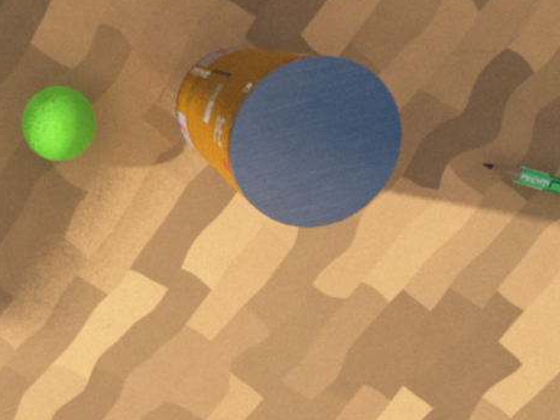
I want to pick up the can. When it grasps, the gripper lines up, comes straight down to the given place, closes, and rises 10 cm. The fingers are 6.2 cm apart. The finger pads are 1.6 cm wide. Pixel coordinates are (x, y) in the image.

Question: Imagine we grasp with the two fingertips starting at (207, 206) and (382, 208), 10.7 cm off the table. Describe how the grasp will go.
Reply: It slips out as the fingers close.
